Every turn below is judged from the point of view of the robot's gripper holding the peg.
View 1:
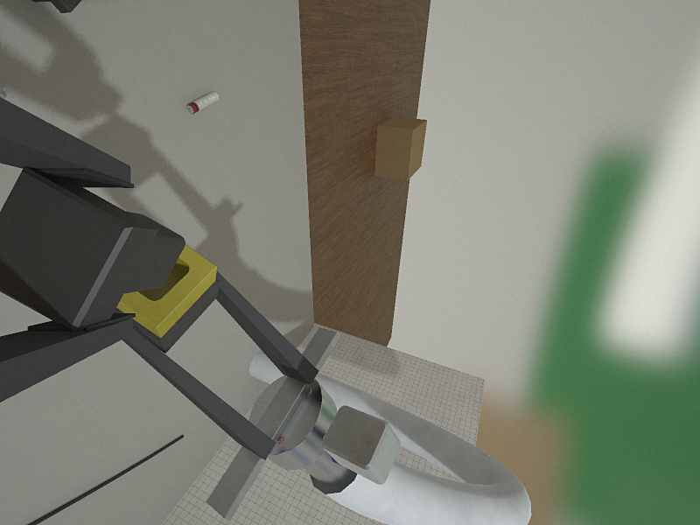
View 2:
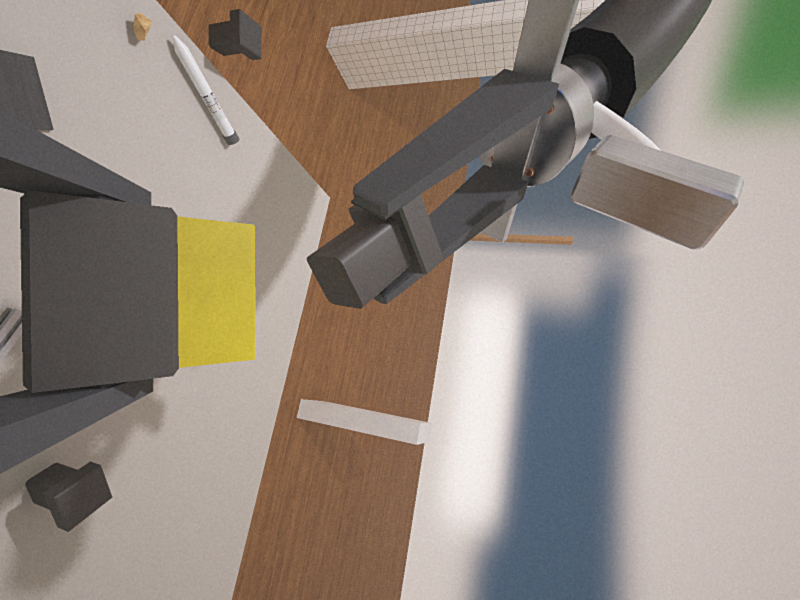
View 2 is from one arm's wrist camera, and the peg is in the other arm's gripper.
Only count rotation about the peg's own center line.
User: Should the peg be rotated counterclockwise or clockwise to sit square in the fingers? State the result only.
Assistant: Counterclockwise

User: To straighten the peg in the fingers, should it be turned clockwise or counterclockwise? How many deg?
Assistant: 29° counterclockwise

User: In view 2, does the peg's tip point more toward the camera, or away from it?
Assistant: Toward
